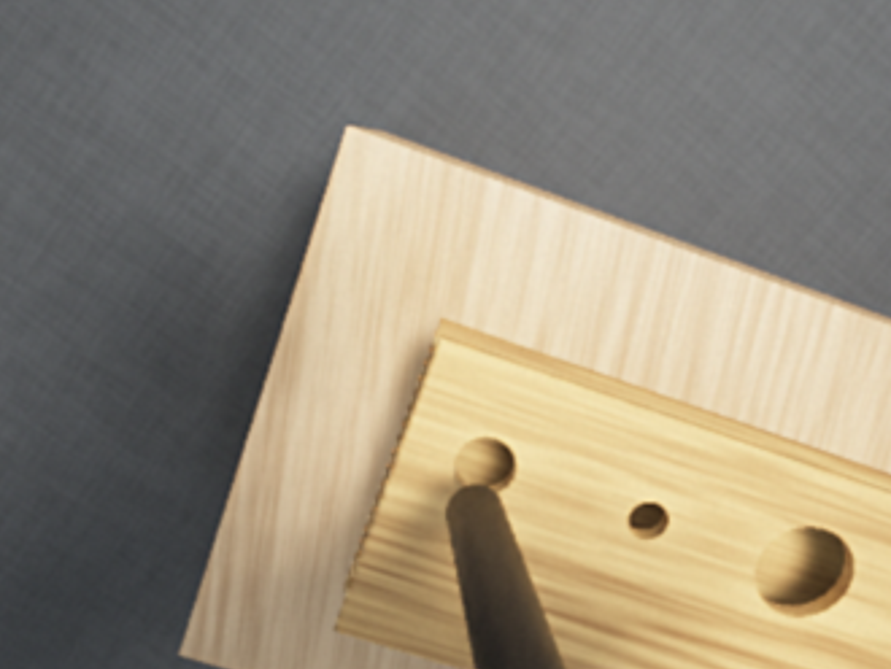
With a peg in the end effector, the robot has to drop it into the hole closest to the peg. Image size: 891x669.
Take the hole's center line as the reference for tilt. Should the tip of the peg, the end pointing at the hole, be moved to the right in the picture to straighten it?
Yes
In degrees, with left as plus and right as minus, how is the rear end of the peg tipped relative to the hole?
-5.0°
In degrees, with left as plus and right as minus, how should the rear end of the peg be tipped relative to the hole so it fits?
+5.0°
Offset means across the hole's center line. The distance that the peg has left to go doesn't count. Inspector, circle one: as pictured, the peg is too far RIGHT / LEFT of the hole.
Left
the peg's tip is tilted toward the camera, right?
no
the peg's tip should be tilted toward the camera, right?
yes
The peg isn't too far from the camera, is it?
Yes, it is.
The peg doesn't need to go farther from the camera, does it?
No, it doesn't.
